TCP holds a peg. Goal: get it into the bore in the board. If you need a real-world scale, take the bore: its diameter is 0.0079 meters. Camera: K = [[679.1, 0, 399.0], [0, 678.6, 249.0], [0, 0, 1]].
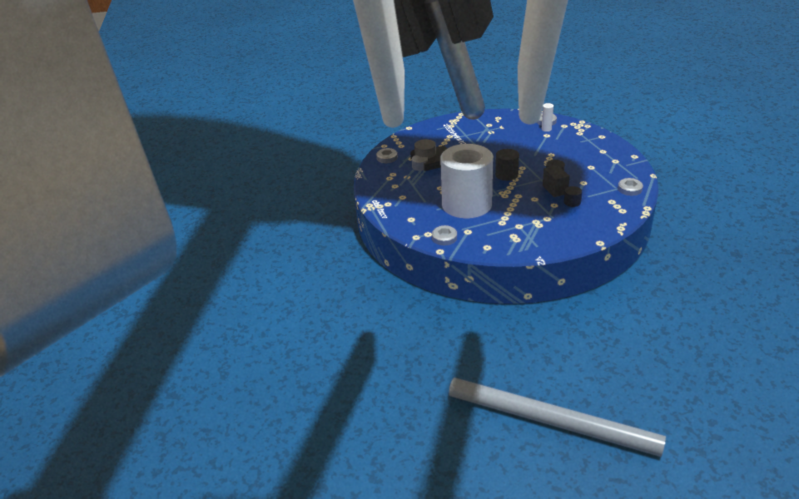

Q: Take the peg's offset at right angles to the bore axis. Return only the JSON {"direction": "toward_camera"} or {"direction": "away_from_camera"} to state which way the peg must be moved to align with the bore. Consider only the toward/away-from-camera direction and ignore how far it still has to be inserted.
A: {"direction": "toward_camera"}

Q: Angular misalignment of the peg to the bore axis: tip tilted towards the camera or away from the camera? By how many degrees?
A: 2° towards

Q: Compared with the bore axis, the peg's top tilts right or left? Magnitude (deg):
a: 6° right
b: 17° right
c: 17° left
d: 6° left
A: c

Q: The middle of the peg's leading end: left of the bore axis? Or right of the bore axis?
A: right

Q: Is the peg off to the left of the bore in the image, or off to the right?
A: It's off to the right.

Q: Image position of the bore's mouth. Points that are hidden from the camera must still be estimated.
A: (466, 155)

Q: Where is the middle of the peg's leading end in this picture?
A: (476, 117)

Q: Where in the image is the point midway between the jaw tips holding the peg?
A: (448, 36)

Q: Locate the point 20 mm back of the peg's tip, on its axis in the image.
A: (452, 46)

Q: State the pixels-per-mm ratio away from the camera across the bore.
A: 1.8

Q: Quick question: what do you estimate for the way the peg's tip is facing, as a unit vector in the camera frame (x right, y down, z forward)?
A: [0.35, 0.78, 0.51]

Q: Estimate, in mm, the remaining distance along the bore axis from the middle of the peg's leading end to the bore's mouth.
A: 9.9 mm

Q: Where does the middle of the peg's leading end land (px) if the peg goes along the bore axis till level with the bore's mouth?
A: (476, 151)

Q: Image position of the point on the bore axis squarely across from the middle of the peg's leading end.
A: (466, 121)
